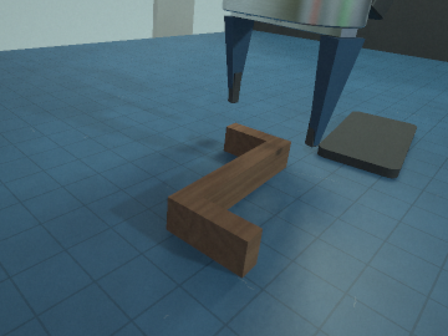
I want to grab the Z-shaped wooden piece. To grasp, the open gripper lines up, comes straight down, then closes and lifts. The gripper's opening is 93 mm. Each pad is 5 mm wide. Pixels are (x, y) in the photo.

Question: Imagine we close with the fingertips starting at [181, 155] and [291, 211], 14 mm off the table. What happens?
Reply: It's held firmly, and lifts cleanly.
